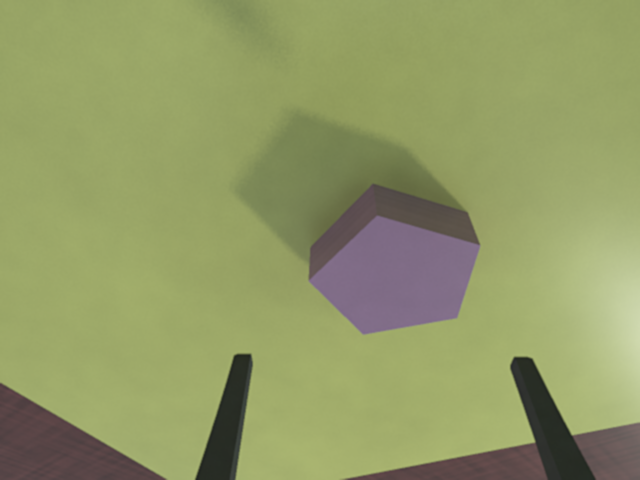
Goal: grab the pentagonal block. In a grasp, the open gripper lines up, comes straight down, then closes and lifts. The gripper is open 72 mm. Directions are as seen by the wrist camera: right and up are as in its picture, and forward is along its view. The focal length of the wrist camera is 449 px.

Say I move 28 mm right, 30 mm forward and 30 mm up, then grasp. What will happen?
A finger hits the pentagonal block on the way in.
